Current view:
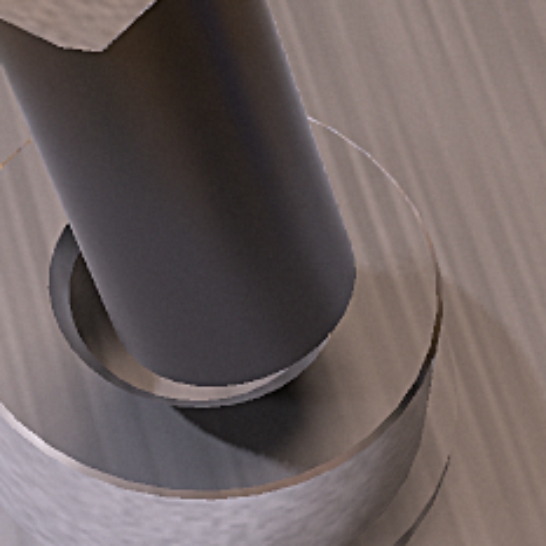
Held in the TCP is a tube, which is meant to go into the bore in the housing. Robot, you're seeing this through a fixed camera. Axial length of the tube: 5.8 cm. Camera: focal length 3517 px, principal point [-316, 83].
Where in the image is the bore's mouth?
[194, 283]
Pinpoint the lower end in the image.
[231, 285]
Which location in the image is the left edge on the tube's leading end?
[110, 296]
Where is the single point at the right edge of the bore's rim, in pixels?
[320, 293]
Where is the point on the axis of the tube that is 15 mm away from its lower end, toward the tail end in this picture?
[172, 133]
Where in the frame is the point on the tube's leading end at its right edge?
[355, 273]
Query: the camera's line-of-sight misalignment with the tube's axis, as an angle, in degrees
40
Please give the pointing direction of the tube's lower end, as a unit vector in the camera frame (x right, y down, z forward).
[0.34, 0.65, 0.68]
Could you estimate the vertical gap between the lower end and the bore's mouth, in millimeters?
5.5
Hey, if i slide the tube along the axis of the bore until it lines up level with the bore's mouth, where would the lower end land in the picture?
[228, 333]
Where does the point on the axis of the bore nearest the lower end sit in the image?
[197, 235]
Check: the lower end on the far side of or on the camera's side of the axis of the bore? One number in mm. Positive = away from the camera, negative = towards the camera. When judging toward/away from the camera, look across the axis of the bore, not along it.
-3.6
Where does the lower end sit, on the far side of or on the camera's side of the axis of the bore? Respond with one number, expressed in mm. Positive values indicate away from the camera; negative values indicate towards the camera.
-3.6
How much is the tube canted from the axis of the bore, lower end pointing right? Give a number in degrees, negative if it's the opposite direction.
16
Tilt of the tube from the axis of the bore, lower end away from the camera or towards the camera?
Towards
